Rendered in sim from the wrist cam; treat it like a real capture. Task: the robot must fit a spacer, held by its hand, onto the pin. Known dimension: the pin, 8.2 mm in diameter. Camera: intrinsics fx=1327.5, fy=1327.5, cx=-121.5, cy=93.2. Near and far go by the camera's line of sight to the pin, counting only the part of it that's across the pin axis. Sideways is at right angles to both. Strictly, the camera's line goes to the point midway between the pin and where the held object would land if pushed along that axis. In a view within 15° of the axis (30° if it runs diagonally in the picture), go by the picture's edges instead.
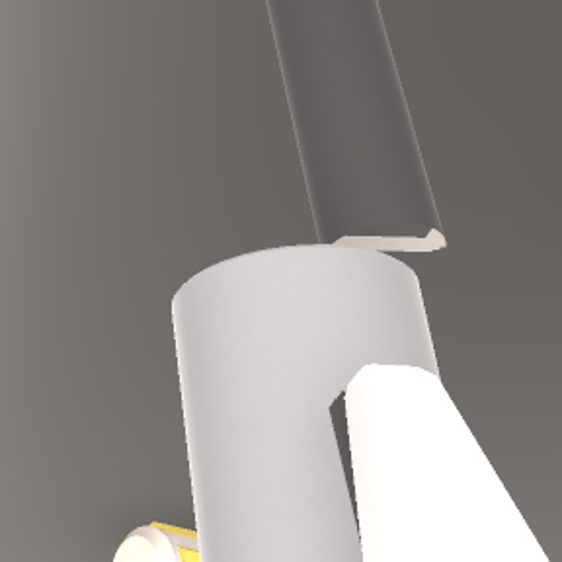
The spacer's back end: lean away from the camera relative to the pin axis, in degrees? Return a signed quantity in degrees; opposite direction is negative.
3

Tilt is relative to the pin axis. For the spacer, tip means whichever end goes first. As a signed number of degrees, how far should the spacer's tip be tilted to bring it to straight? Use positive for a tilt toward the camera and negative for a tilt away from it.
-3°

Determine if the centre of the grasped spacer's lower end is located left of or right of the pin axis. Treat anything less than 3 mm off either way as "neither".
left

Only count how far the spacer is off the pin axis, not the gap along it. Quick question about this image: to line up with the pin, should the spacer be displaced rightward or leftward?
It should be displaced rightward.

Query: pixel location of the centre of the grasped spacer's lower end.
[291, 295]

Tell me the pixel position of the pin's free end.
[383, 253]

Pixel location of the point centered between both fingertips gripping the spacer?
[307, 466]

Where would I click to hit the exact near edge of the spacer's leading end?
[276, 245]

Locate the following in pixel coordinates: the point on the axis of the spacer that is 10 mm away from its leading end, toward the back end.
[315, 436]

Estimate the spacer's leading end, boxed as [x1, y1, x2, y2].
[171, 242, 417, 341]

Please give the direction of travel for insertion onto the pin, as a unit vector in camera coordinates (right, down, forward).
[0.01, -0.80, 0.60]

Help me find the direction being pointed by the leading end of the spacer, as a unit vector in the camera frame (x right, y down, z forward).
[0.01, -0.84, 0.54]

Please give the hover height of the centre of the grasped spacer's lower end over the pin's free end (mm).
2.4

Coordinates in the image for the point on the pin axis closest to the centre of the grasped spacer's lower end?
[391, 283]

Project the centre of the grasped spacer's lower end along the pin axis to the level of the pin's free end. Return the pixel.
[286, 265]

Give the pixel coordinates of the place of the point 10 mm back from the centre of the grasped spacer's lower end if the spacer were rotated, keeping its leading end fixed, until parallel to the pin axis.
[319, 432]
